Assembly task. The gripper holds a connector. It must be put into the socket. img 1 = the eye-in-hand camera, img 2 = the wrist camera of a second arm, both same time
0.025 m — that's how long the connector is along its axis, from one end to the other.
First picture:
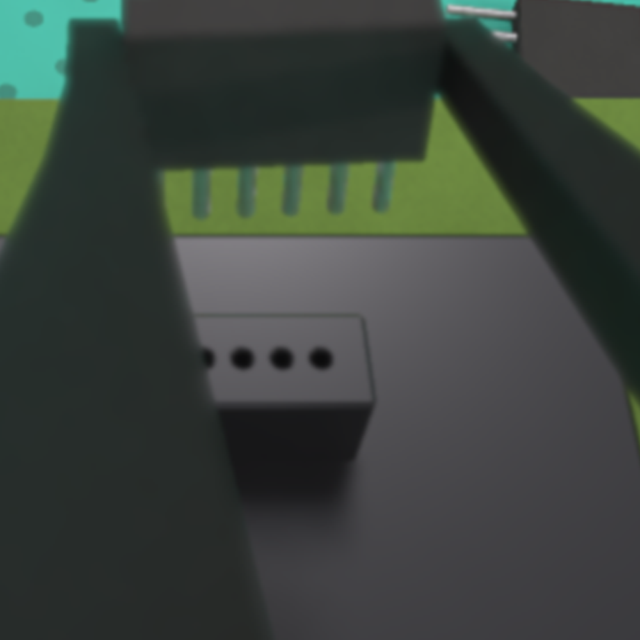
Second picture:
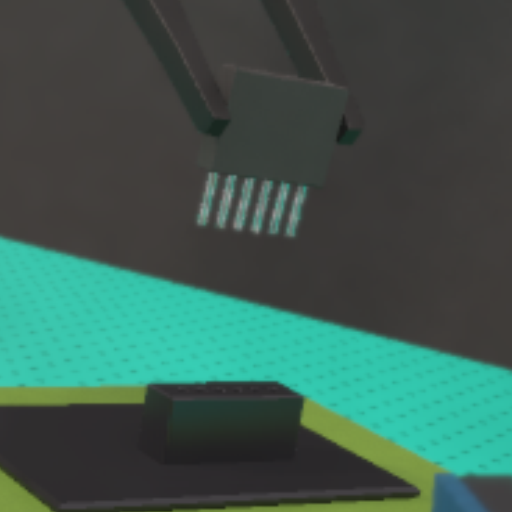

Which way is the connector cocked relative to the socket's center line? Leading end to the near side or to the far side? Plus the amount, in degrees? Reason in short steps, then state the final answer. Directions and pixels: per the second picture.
If it were straight, the connector would be seen about 81° from end-on
It's seen about 81° from end-on
Its top leans 81 - 81 = 0°
=> 0°
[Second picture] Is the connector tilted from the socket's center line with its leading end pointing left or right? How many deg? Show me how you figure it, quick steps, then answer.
Leading end at (246, 229)
20 mm back along its center line: (278, 107)
If it were straight, that would be at (267, 105)
The difference has a component of 11.4 px right
At about 6.36 px/mm, that's 11.4 / 6.36 = 1.8 mm
Its top leans asin(1.8 / 20) = 5° that way, so its leading end points left
=> left, 5°
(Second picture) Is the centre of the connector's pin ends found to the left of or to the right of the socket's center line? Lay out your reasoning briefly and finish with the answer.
Leading end at (246, 229), socket at (226, 388)
Gap along the axis ≈ 26.8 mm
Pushed straight in, it lands at (220, 387)
Its miss has a component of 6.9 px left
Scale that way ≈ 6.03 px/mm
Offset = 6.9 / 6.03 = 1.1 mm
=> left
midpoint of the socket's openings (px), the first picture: (222, 358)
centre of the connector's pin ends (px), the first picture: (268, 209)
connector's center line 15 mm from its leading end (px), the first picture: (275, 93)
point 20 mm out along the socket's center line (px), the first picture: (246, 245)
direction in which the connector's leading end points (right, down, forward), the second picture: [-0.21, 0.93, 0.31]
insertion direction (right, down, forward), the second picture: [-0.12, 0.95, 0.30]
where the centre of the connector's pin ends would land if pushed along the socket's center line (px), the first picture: (234, 365)
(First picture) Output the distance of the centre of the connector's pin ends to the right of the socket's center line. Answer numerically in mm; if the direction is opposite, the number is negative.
1.1
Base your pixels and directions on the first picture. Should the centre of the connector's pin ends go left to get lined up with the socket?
yes
